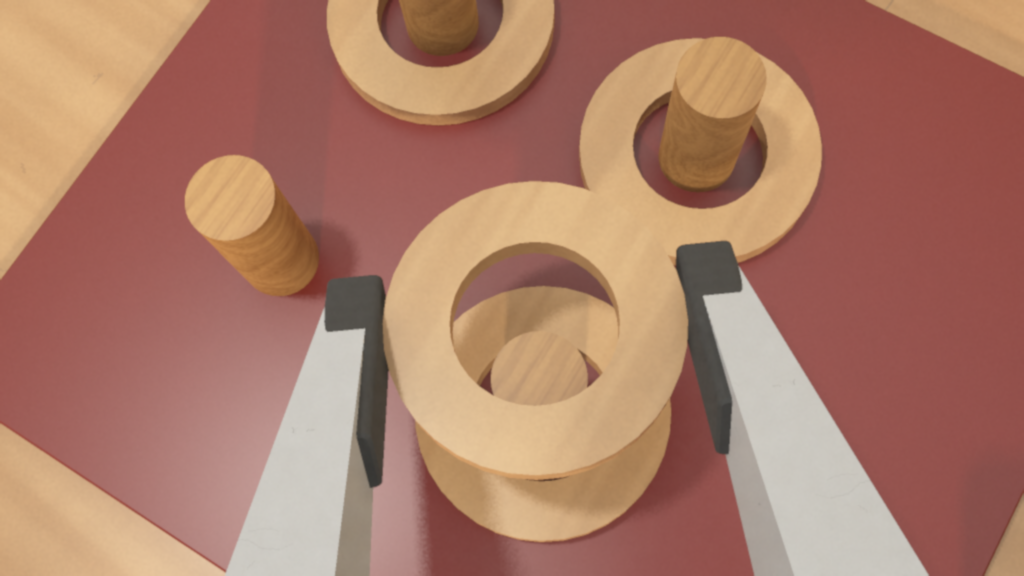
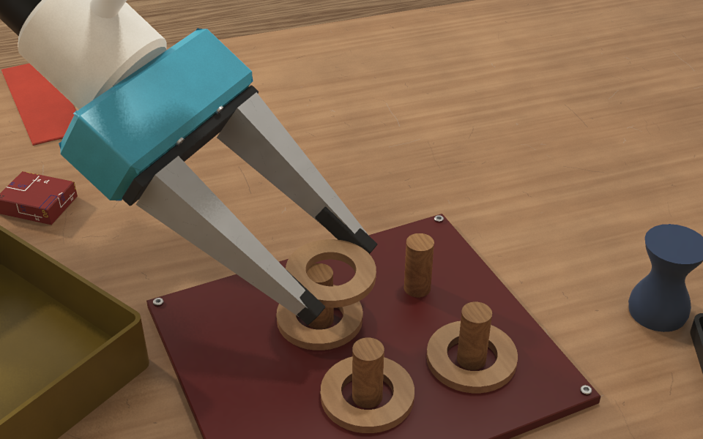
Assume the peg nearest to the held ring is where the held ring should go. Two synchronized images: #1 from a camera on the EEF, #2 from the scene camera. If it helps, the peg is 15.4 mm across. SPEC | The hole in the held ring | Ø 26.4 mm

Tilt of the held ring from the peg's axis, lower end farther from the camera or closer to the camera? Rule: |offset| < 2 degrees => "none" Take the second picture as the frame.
none
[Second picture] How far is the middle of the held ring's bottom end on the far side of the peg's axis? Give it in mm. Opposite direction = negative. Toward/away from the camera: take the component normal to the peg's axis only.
-4.0
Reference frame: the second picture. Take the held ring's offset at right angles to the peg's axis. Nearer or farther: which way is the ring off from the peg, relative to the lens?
Nearer
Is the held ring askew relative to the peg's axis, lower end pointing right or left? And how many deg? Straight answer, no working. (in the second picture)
1 degree left
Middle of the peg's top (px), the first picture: [539, 378]
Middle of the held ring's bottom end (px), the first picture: [535, 331]
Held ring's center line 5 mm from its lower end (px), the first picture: [534, 322]
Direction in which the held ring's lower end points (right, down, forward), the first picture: [0.04, 0.31, 0.95]
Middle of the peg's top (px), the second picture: [318, 272]
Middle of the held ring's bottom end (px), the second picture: [330, 276]
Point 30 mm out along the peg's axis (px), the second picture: [317, 228]
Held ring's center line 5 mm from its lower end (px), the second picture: [330, 269]
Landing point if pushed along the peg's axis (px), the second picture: [330, 277]
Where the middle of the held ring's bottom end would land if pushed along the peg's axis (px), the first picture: [535, 332]
